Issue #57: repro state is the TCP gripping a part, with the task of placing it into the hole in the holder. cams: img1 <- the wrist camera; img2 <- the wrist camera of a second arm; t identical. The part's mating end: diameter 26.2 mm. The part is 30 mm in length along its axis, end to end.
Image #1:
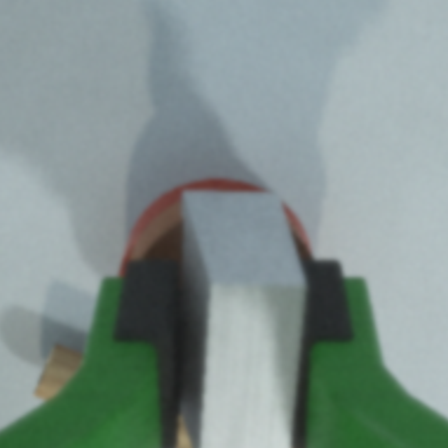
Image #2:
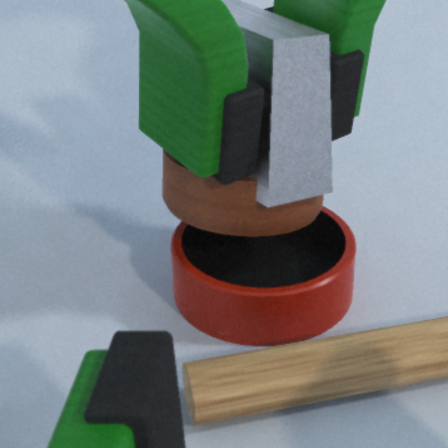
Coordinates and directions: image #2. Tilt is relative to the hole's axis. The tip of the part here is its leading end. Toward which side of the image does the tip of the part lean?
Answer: Left
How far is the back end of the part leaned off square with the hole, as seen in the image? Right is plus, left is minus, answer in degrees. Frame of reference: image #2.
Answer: 3°
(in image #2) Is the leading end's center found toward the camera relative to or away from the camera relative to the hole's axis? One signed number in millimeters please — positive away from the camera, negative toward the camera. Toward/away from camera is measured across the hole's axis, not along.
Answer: 5
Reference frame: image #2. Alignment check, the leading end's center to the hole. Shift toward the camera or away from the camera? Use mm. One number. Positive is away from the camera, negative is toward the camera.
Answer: -5
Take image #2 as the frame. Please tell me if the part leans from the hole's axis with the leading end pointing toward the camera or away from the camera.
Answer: toward
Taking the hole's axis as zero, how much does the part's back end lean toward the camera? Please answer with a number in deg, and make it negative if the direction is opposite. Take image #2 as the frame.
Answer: -9
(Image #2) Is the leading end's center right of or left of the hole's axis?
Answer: left
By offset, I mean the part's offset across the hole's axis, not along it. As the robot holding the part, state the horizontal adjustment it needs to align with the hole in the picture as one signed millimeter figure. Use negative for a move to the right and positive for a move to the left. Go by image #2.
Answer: -3 mm
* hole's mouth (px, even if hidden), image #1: (217, 297)
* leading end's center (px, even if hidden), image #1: (218, 275)
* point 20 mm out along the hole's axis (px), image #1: (214, 371)
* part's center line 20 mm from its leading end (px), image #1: (238, 338)
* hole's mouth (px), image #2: (264, 239)
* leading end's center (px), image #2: (243, 204)
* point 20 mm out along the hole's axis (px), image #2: (264, 129)
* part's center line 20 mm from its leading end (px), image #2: (249, 85)
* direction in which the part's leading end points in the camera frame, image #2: [-0.11, 0.88, 0.46]
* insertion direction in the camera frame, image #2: [-0.07, 0.81, 0.59]
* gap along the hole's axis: 4 mm
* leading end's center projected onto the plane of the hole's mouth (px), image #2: (243, 224)
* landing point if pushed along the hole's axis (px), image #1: (219, 263)
